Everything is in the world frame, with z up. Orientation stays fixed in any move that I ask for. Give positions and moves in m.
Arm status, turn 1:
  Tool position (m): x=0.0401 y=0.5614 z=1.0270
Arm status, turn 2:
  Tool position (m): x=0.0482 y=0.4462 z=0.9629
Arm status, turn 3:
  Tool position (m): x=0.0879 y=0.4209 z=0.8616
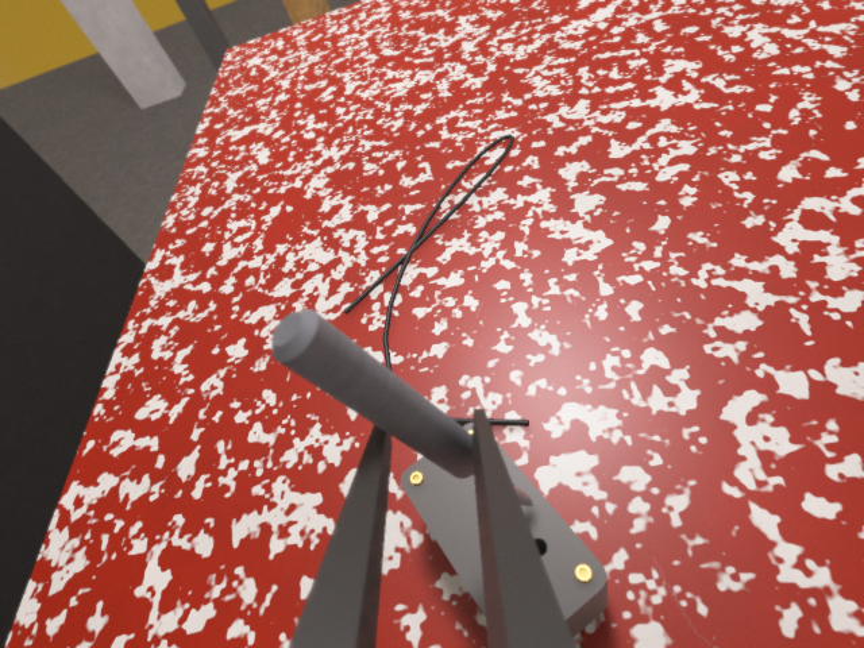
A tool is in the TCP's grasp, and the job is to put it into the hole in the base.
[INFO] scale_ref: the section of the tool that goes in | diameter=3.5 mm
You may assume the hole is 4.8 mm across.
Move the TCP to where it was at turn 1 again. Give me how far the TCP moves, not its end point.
x=-0.0478 y=0.1405 z=0.1654
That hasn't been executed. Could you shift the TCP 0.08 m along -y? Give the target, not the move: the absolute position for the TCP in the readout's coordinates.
x=0.0879 y=0.3409 z=0.8616
